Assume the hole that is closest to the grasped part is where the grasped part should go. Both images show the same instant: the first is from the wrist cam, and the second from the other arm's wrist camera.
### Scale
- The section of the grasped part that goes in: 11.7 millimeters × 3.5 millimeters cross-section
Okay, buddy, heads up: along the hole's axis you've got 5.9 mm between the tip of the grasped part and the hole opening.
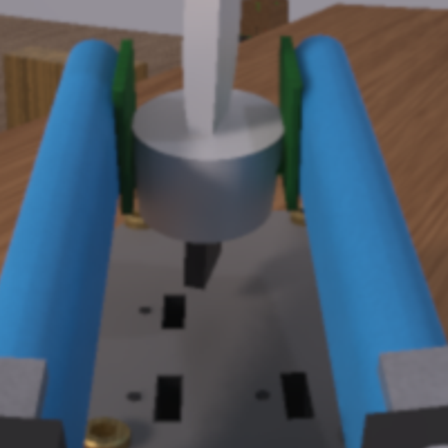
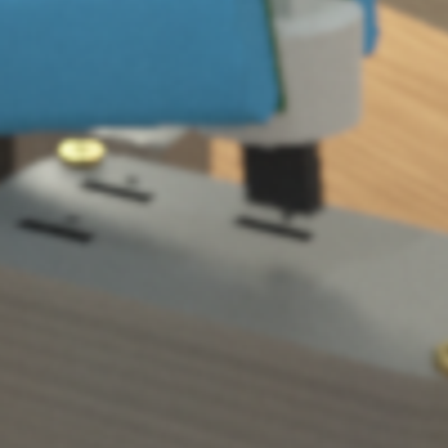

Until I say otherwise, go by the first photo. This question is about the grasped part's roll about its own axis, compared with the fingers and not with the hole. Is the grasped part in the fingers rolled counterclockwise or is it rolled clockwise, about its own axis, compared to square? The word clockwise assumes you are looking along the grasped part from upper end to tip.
Clockwise
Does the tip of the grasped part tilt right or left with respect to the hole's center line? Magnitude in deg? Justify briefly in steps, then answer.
Tip at (202, 270)
30 mm back along its center line: (210, 107)
If it were straight, that would be at (199, 98)
The difference has a component of 9.3 px right
At about 6.53 px/mm, that's 9.3 / 6.53 = 1.4 mm
Its upper end leans asin(1.4 / 30) = 3° that way, so its tip points left
=> 3 degrees left
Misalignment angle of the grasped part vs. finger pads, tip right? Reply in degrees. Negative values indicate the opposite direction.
-3
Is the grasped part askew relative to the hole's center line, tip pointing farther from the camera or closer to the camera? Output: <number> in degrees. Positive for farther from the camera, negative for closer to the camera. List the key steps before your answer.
If it were straight, the grasped part would be seen about 64° from end-on
It's seen about 56° from end-on
Its upper end leans 64 - 56 = 8° closer to the camera, so its tip points farther from the camera
=> 8
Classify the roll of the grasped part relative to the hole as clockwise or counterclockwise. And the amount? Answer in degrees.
14 degrees clockwise
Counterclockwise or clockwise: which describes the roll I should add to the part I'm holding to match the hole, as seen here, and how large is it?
Counterclockwise, 14°.
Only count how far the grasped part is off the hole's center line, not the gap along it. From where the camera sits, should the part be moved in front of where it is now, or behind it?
in front
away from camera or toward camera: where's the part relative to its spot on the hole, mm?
away from camera, 3.5 mm
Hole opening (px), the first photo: (174, 311)
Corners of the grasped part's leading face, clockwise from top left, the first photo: (201, 251), (220, 254), (204, 289), (184, 286)
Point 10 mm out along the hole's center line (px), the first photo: (172, 257)
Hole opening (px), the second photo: (273, 228)
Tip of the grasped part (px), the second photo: (285, 206)
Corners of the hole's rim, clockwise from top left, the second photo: (229, 223), (241, 215), (316, 233), (306, 242)
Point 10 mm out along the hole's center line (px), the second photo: (277, 163)
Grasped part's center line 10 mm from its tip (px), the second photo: (278, 138)
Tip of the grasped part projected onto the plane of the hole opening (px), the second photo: (282, 245)
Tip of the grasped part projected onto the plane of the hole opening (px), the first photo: (203, 300)
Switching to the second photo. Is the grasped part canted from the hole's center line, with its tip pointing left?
No
